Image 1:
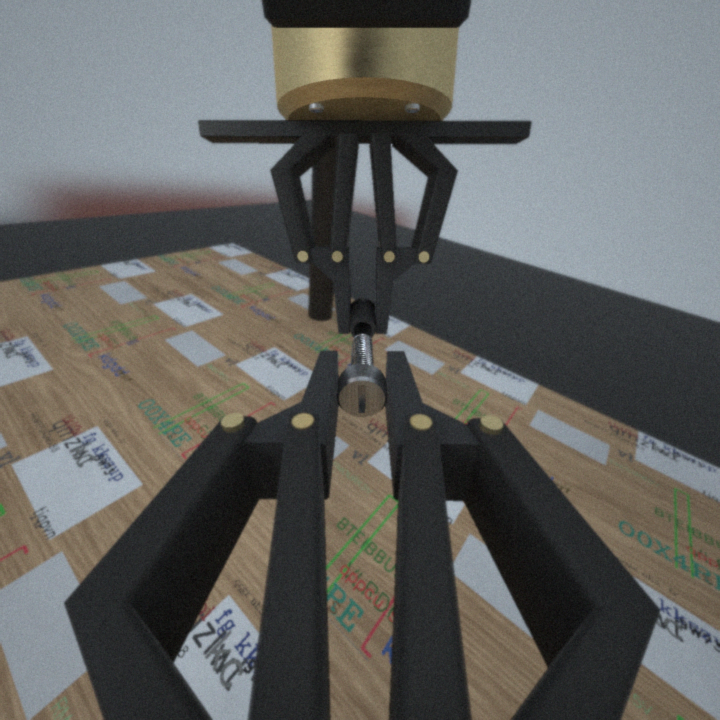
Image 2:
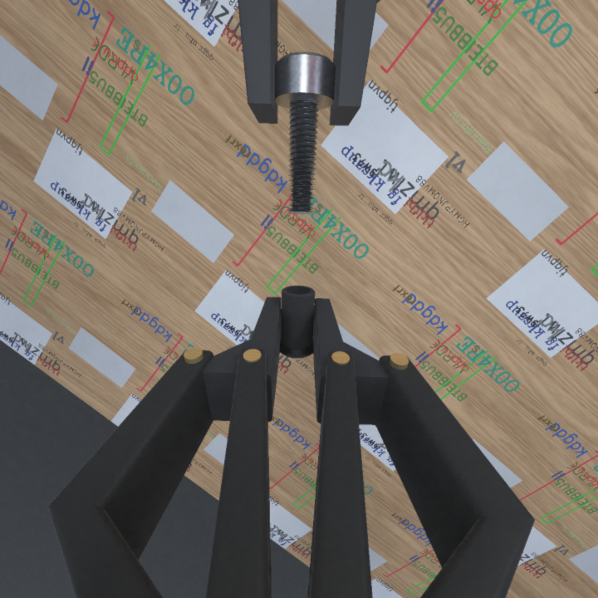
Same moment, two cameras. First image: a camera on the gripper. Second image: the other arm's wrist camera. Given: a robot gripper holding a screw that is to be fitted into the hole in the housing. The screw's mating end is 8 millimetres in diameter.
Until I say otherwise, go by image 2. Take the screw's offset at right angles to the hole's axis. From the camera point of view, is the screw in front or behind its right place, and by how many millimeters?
In front, 7.7 mm
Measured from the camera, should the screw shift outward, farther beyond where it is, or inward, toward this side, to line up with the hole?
Outward
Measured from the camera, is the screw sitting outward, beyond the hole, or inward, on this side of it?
Inward
